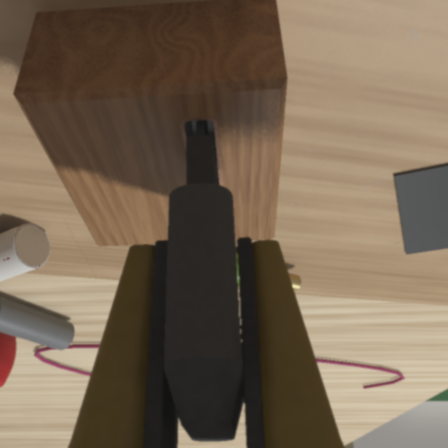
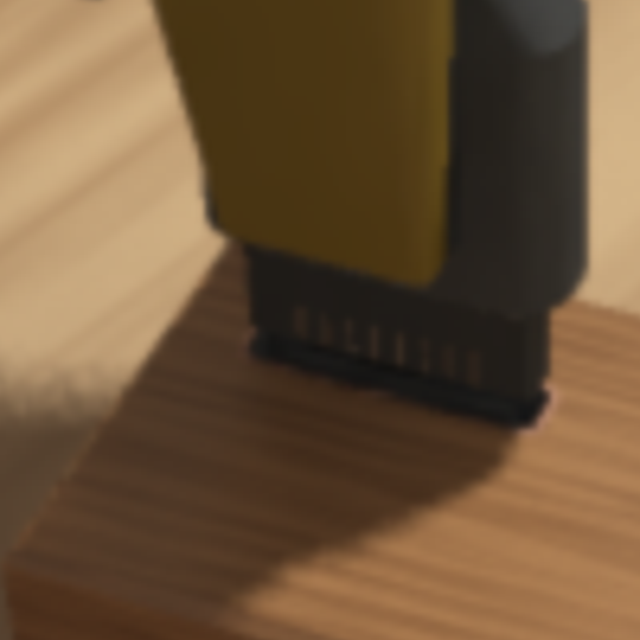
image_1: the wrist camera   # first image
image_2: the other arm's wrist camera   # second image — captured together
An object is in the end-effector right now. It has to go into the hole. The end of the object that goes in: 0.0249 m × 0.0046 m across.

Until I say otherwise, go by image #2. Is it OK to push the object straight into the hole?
Yes. It's lined up and straight, so slide it straight in.
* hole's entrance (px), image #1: (204, 162)
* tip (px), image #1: (204, 175)
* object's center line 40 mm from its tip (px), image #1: (209, 412)
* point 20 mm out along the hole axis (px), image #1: (204, 261)
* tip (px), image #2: (399, 348)
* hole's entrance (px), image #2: (397, 373)
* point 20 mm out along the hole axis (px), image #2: (388, 183)
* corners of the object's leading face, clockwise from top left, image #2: (270, 293), (554, 368), (533, 405), (246, 328)
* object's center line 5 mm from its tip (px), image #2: (397, 301)
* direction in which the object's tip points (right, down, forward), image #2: [-0.01, 0.73, 0.68]
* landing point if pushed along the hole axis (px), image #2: (400, 372)
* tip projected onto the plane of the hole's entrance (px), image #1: (204, 163)
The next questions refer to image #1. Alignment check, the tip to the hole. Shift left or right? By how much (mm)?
left, 0.2 mm
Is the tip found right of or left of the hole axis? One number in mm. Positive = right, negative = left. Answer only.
0.2
